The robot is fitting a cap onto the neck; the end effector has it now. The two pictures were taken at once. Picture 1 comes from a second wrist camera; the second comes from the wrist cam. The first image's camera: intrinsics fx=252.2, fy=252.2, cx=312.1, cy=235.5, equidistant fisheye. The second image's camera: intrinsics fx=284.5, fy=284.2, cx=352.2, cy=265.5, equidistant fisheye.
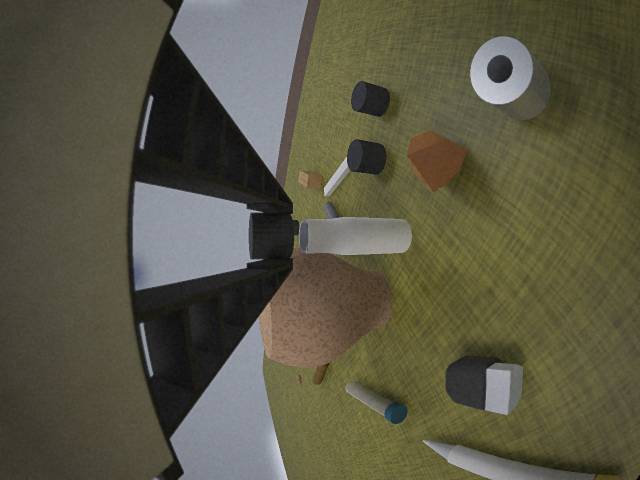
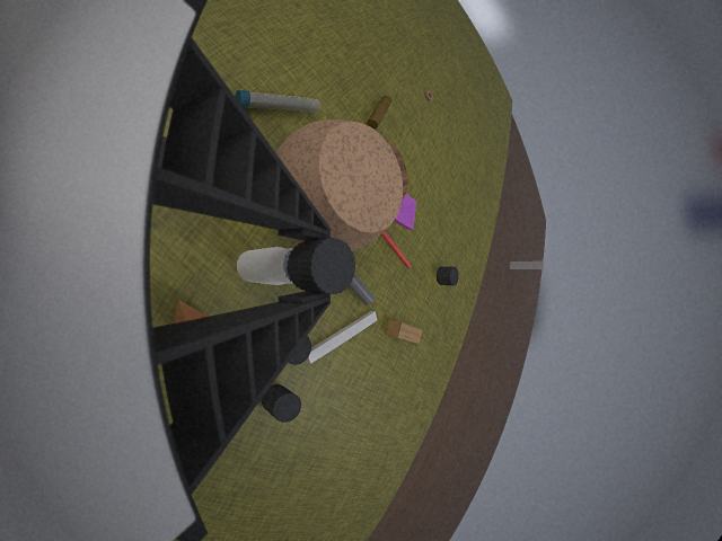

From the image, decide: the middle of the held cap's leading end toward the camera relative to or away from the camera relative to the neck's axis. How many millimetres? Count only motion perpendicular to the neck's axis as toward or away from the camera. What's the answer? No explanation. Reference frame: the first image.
0.3 mm away
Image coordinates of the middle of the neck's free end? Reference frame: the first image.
[303, 236]
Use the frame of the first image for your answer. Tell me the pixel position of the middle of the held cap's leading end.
[288, 236]
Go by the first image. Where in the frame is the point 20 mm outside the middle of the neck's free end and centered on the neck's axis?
[264, 236]
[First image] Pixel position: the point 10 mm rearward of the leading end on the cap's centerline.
[268, 236]
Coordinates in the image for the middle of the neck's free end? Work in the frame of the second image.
[299, 265]
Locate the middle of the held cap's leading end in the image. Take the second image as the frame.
[308, 266]
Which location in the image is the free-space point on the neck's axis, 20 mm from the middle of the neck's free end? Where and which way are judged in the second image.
[324, 265]
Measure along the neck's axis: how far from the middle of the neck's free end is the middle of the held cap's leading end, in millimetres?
7.8 mm
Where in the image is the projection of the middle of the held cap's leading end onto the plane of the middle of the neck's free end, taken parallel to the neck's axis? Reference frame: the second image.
[299, 266]
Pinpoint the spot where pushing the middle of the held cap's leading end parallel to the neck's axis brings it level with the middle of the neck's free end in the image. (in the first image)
[303, 235]
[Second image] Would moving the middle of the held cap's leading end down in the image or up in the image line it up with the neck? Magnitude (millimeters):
0.1 mm up
